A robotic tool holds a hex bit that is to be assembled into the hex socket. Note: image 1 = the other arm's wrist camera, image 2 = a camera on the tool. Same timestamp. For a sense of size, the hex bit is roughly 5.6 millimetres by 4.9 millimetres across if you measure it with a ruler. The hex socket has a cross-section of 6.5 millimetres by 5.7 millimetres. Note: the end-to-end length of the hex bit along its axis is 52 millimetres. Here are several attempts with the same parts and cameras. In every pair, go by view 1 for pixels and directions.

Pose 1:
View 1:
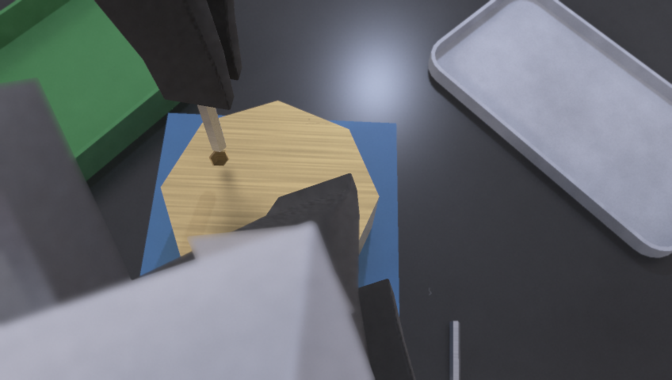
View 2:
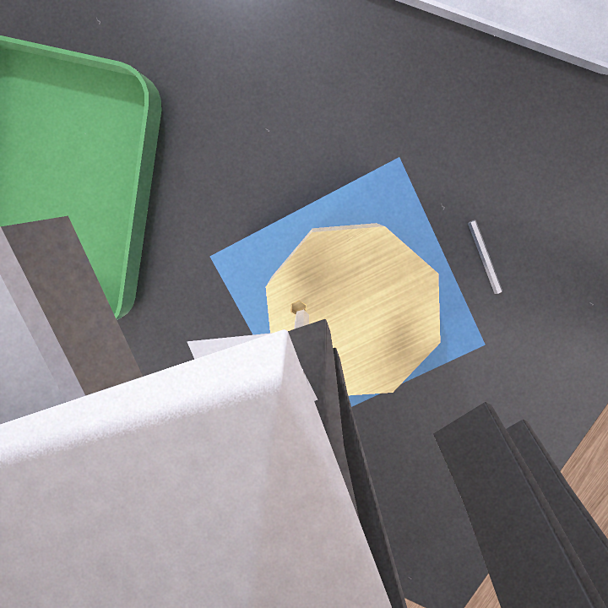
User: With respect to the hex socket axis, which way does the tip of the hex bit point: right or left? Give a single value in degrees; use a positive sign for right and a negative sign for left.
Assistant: 1
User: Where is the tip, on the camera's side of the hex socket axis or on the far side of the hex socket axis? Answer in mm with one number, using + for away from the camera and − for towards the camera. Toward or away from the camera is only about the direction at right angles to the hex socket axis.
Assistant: -1.5
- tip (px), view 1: [218, 145]

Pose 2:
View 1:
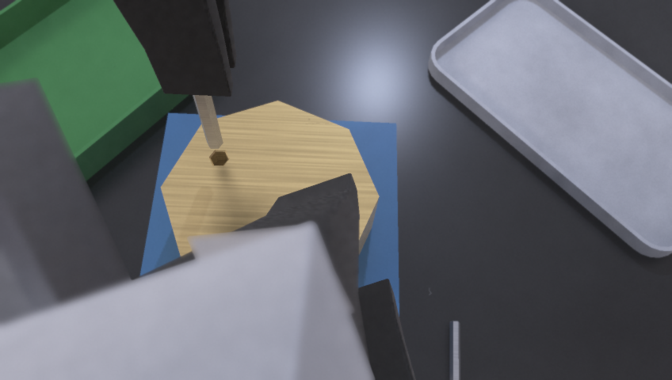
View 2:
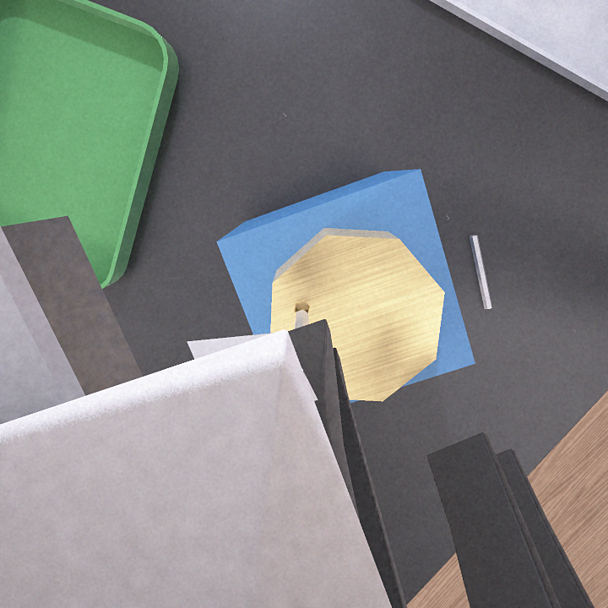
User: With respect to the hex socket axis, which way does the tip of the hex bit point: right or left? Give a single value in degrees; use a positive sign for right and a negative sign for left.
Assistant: 0
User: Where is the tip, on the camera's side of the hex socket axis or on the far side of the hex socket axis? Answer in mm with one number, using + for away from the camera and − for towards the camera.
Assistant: 0.0
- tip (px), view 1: [215, 143]

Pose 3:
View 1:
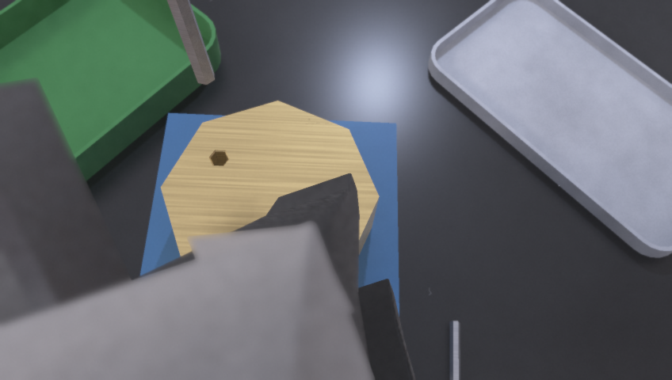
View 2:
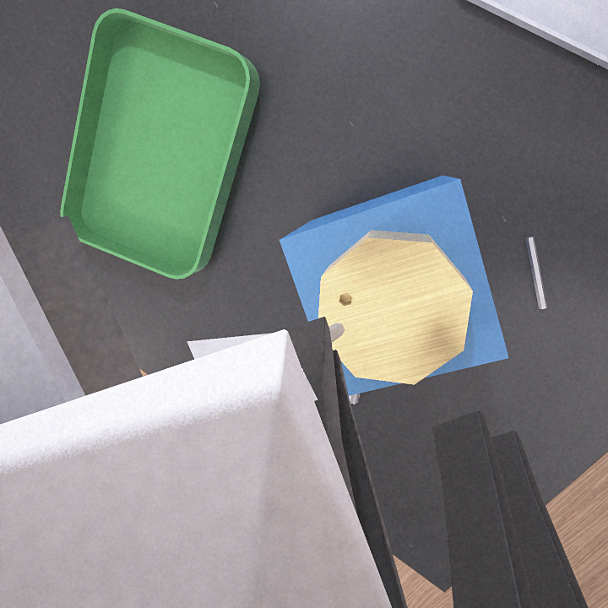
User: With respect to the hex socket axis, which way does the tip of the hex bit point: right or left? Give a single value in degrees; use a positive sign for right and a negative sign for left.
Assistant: 4
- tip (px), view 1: [206, 78]

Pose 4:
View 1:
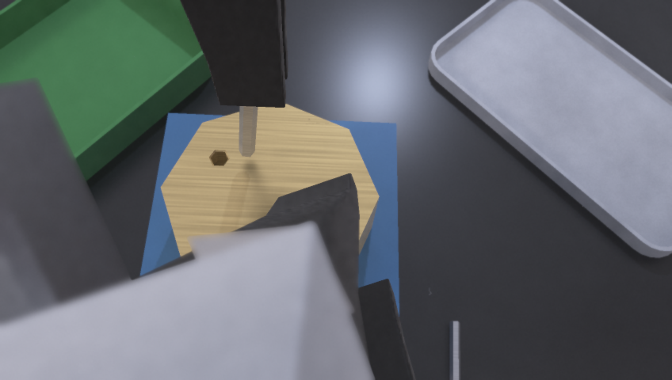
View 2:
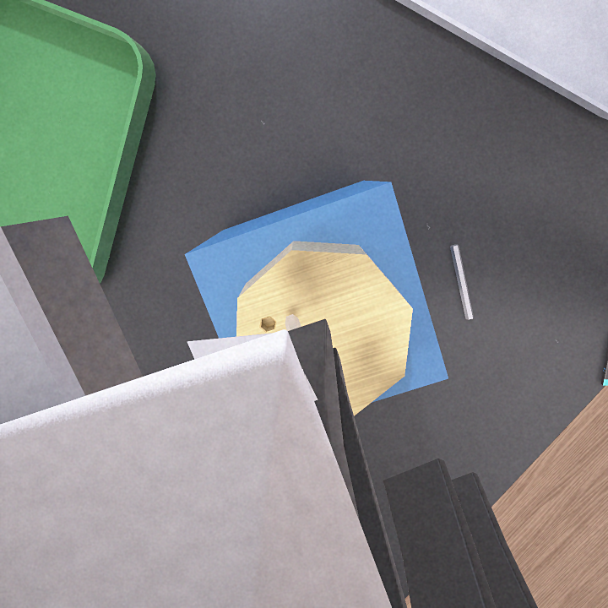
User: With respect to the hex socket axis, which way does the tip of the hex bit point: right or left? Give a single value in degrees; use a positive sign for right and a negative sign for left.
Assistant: -6
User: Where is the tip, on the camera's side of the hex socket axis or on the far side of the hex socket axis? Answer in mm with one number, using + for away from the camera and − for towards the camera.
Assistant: -3.0
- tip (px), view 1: [246, 151]

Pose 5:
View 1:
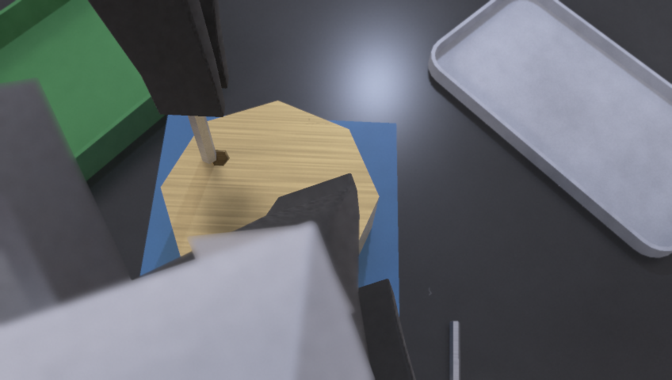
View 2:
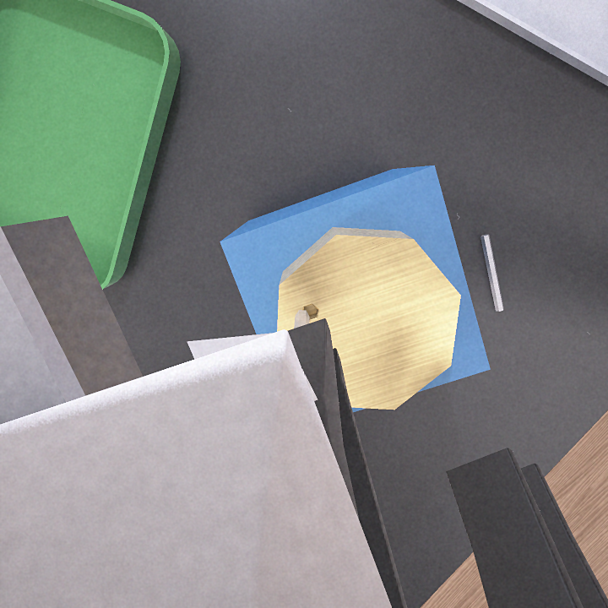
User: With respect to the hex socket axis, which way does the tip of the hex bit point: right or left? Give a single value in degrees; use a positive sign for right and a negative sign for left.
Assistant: 0
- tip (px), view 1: [209, 157]
